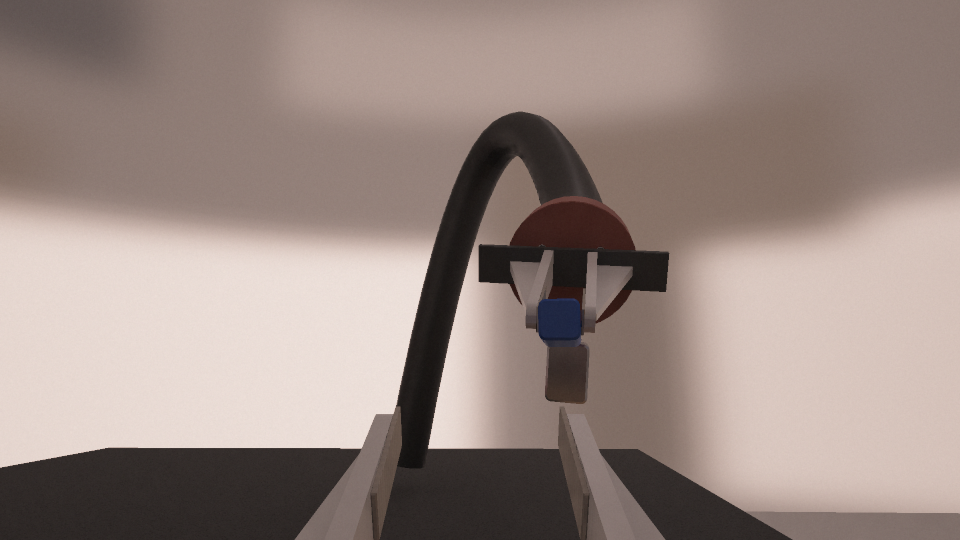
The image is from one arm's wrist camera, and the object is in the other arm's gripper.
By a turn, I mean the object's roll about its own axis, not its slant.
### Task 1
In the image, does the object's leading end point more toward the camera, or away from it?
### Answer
Toward
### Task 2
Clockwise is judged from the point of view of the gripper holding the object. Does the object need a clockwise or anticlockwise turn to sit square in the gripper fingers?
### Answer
Anticlockwise
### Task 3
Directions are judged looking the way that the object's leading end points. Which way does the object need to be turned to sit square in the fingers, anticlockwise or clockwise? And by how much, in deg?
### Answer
Anticlockwise, 4.6 degrees
